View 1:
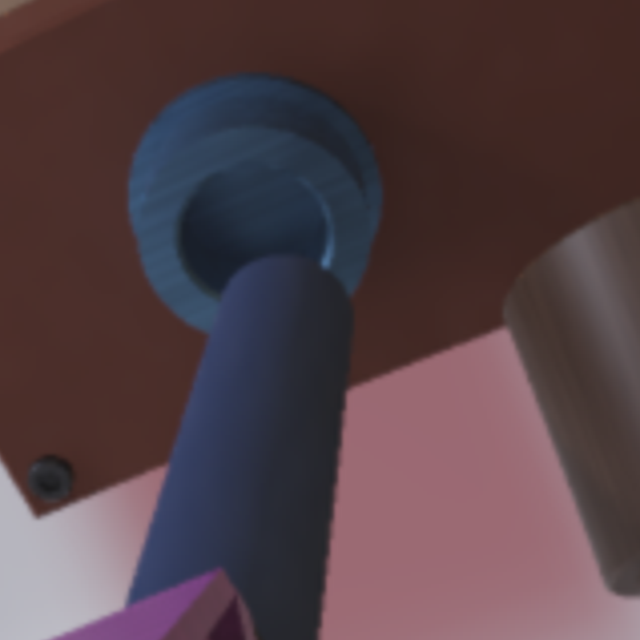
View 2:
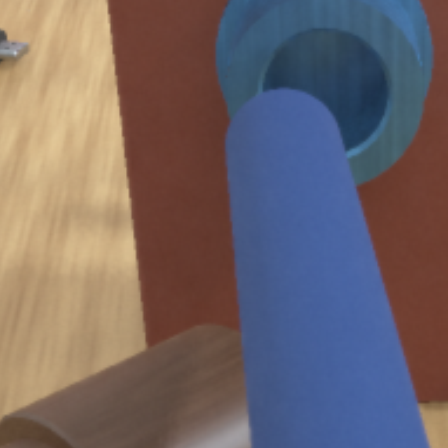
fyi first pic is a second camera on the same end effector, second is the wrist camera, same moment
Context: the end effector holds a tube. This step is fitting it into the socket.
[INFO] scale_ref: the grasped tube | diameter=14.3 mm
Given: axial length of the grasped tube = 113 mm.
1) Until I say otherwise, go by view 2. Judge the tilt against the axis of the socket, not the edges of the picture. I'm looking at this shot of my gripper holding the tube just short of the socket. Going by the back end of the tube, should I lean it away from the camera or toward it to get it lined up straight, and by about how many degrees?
Away from the camera, 3°

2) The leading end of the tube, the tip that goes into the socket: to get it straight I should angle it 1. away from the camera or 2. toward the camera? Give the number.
2
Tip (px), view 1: (286, 318)
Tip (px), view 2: (283, 147)
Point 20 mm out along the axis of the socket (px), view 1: (253, 306)
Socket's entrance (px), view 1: (254, 237)
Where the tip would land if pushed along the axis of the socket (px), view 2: (285, 106)

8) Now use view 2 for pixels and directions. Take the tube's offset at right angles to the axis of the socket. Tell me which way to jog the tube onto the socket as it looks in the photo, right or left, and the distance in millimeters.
Right, 5 millimeters

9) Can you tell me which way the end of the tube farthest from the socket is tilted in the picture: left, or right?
Right

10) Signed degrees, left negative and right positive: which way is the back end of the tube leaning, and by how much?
+5°
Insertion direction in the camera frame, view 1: [0.04, -0.61, 0.79]
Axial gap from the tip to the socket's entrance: 13 mm
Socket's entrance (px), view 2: (325, 96)
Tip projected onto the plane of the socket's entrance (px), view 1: (285, 272)
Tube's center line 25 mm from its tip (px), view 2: (298, 225)

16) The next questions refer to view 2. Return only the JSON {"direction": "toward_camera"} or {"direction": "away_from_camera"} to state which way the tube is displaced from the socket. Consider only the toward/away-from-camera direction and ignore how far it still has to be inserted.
{"direction": "away_from_camera"}
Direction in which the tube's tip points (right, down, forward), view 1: [0.12, -0.57, 0.82]
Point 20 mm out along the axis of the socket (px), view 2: (326, 158)

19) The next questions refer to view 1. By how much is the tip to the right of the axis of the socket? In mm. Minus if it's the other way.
3

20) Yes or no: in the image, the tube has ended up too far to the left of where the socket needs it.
No
